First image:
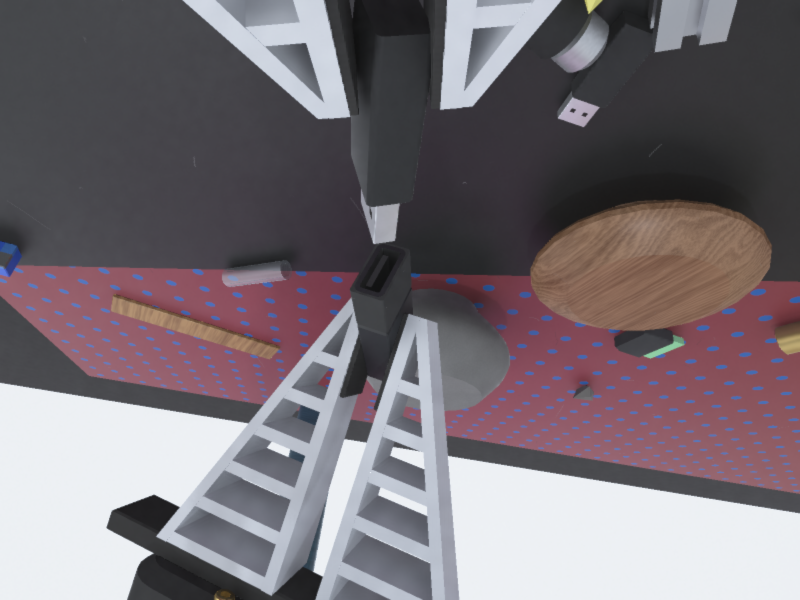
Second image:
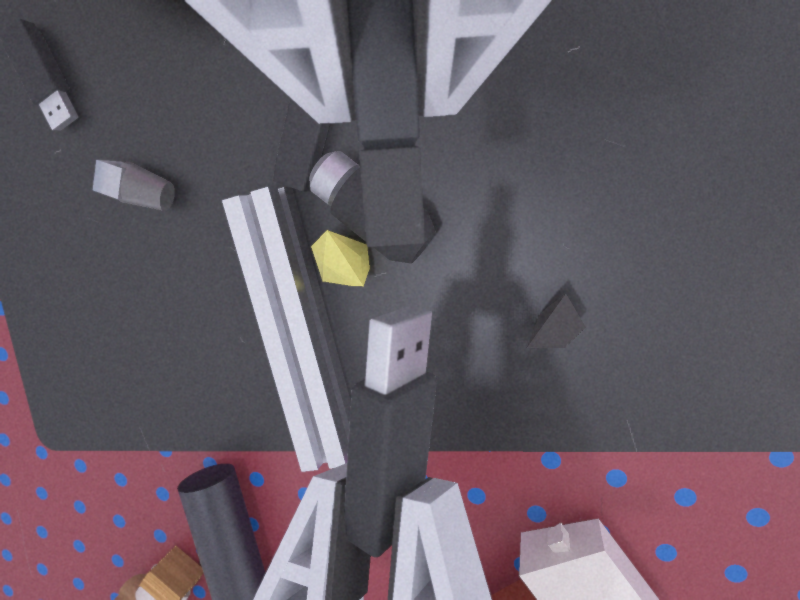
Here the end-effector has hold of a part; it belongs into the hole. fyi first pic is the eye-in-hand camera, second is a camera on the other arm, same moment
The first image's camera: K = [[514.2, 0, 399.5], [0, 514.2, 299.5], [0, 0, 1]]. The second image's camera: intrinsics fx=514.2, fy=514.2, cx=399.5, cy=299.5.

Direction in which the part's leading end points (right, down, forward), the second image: [0.08, -0.95, -0.29]
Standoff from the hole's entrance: 13.7 mm
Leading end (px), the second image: [402, 314]
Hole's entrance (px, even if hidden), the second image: [395, 235]
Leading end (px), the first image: [377, 220]

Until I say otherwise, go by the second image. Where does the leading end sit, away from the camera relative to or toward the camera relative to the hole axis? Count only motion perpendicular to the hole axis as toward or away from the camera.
Away

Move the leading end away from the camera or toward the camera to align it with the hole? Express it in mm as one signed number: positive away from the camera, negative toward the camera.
-1.7
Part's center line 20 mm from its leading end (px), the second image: [392, 420]
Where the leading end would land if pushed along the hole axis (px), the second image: [396, 233]
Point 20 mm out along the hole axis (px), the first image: [372, 203]
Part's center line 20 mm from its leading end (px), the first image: [383, 143]

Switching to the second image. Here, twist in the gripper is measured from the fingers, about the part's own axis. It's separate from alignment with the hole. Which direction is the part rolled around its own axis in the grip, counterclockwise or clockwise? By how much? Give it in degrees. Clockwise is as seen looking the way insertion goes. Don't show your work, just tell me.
12° counterclockwise

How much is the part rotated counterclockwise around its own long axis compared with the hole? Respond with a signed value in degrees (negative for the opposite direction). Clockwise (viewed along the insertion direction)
38
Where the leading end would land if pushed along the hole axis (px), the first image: [382, 263]
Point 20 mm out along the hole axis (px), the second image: [403, 353]

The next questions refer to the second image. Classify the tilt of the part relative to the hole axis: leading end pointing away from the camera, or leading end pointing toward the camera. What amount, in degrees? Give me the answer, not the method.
0°

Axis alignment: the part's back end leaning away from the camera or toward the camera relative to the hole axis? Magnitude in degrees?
0°
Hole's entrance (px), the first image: [380, 269]

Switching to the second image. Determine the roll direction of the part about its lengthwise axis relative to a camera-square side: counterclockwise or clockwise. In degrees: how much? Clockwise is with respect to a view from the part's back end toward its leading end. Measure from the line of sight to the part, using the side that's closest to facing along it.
35° counterclockwise

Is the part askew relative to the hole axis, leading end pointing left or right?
Right
